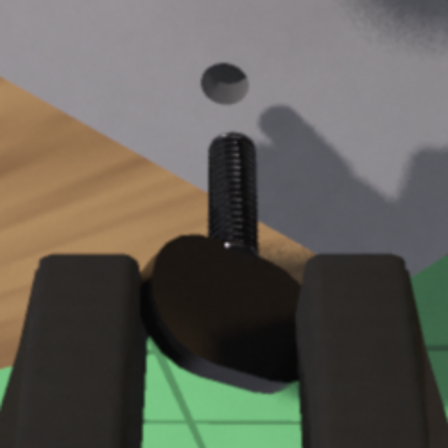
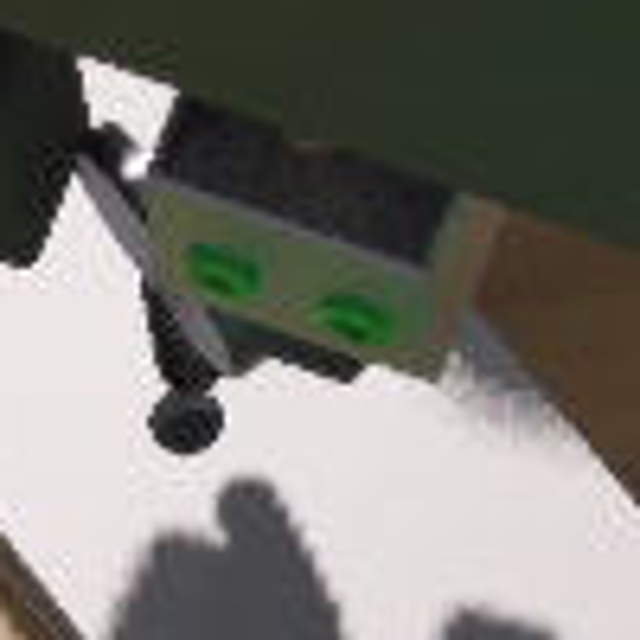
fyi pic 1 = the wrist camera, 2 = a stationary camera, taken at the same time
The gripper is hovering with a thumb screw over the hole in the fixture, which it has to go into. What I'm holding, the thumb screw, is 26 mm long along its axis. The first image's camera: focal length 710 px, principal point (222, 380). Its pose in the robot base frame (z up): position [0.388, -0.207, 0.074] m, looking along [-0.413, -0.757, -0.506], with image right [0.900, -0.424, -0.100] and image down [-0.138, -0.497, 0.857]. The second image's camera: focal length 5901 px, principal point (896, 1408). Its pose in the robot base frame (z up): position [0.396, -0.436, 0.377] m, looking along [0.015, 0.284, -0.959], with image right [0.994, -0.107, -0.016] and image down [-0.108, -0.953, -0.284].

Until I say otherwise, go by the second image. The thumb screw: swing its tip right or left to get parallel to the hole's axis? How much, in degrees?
Right, 2 degrees

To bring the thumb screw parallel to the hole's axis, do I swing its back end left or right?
Left

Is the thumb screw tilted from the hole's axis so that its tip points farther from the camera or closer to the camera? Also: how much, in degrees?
Farther, 7 degrees

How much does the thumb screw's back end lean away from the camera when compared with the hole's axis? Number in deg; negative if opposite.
-7

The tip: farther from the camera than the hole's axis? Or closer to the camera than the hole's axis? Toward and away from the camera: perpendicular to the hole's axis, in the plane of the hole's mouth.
Closer

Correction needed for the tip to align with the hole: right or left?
Left
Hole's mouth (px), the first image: (224, 84)
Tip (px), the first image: (232, 148)
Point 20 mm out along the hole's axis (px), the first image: (204, 220)
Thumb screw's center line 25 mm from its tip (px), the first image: (234, 365)
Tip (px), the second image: (191, 362)
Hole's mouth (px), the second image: (186, 421)
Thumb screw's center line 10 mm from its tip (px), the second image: (181, 307)
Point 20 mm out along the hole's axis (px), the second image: (146, 286)
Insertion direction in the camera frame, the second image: [0.02, 0.28, 0.96]
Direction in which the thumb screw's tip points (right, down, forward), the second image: [-0.05, 0.18, 0.98]
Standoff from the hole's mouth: 10.0 mm
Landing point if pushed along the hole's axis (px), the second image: (210, 428)
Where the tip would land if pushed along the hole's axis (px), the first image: (240, 85)

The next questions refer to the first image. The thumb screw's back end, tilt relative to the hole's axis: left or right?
Right

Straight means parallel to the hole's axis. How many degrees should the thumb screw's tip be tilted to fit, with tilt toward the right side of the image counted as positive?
6°

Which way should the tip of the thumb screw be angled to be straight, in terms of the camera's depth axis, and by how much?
Away from the camera, 4°

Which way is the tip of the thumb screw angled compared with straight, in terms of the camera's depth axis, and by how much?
Toward the camera, 4°
